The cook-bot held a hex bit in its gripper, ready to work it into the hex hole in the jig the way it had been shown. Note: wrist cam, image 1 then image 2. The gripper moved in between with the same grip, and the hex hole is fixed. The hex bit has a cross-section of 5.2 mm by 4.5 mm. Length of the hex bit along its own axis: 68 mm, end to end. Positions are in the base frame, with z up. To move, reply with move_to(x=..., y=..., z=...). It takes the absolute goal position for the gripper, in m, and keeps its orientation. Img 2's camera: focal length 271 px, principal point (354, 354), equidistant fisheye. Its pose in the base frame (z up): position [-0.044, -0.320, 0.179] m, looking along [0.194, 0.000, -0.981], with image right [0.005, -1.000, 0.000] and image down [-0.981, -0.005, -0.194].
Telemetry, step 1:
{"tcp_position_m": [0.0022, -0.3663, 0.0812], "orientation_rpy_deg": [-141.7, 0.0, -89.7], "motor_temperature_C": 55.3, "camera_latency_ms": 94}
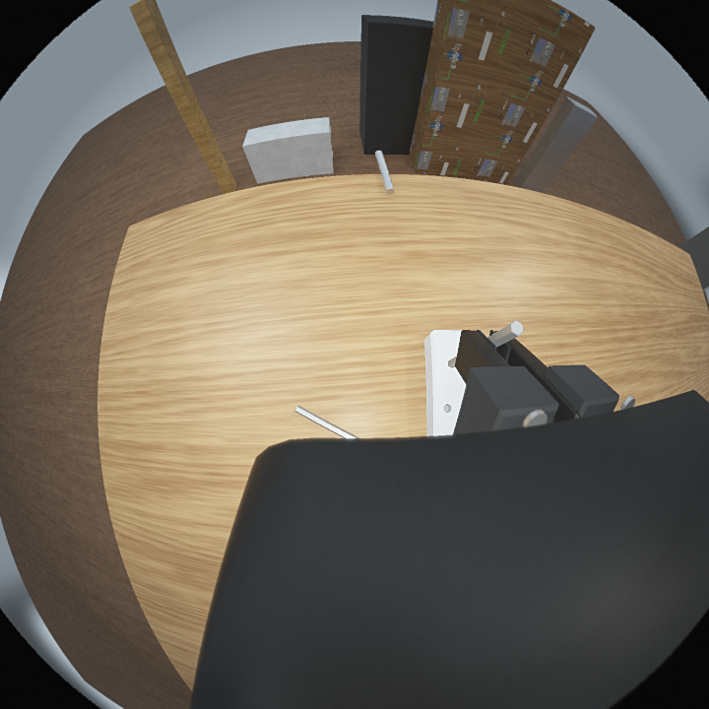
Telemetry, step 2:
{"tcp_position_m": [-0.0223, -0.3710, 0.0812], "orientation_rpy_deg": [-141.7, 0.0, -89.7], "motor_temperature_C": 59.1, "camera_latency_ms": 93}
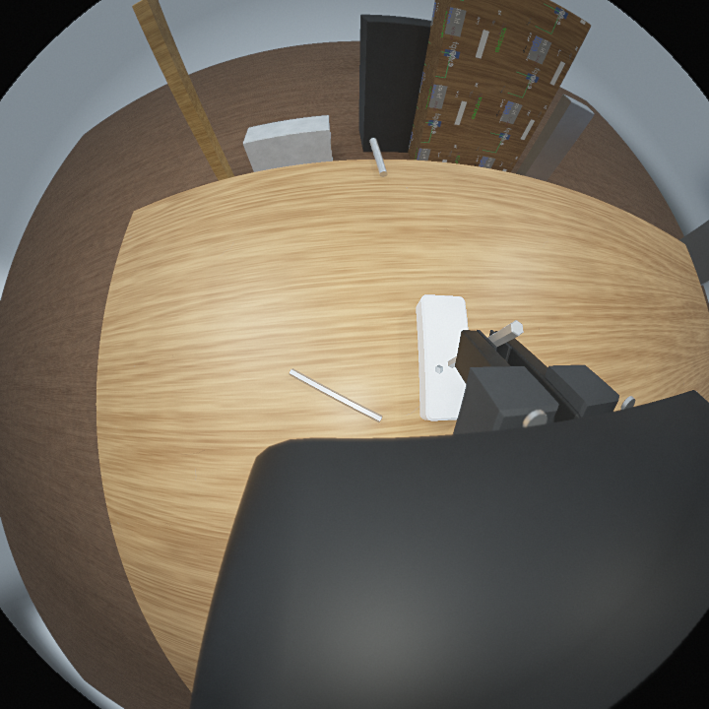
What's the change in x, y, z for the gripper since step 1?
[-0.0245, -0.0047, 0.0000]

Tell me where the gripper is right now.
[-0.0223, -0.3710, 0.0812]

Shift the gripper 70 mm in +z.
move_to(x=-0.0223, y=-0.3710, z=0.1512)

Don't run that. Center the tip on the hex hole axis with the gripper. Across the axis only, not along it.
move_to(x=-0.0218, y=-0.3718, z=0.0812)

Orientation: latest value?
[-141.7, 0.0, -89.7]
